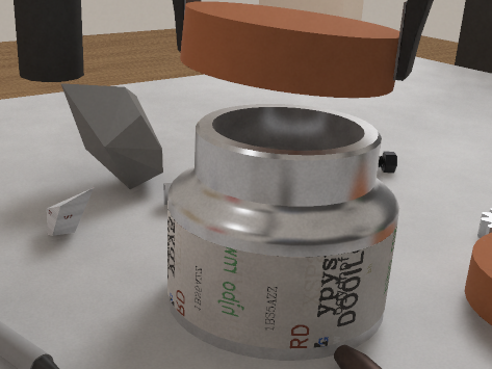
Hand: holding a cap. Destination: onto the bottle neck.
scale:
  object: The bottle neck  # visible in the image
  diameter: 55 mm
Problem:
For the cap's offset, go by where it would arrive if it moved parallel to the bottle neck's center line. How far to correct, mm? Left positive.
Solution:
-1.7 mm
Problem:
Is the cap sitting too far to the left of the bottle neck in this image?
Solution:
Yes
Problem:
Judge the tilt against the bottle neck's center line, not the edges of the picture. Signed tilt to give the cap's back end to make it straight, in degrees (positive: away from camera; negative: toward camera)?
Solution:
-2°
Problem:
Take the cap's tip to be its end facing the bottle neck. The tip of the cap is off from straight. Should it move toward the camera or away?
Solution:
away
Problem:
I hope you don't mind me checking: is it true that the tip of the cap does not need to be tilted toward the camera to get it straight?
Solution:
Yes
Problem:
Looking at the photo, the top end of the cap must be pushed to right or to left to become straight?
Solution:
left
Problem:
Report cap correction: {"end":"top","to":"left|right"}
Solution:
{"end":"top","to":"left"}
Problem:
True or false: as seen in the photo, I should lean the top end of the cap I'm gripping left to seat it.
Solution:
True
